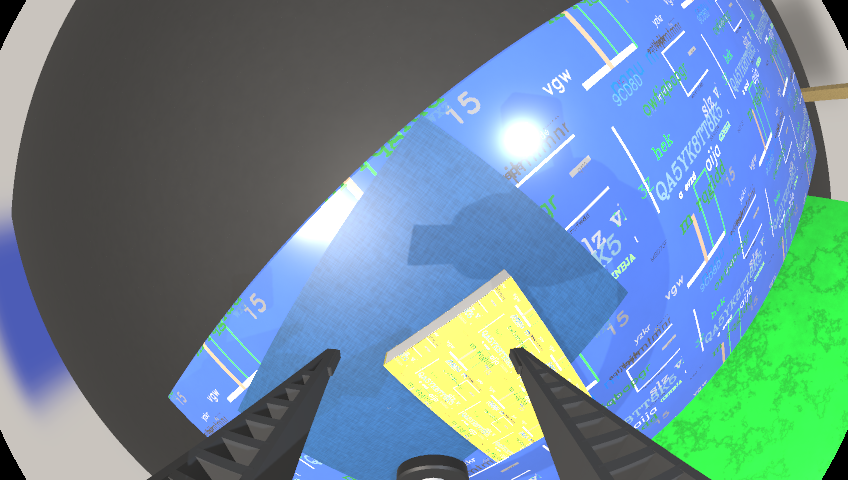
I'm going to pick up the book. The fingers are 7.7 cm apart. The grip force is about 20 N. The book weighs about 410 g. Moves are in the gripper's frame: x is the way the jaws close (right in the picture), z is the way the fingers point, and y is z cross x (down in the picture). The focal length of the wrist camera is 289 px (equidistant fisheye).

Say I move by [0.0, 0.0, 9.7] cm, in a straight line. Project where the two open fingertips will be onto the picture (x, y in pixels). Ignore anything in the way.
[373, 285] and [474, 284]

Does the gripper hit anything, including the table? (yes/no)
no
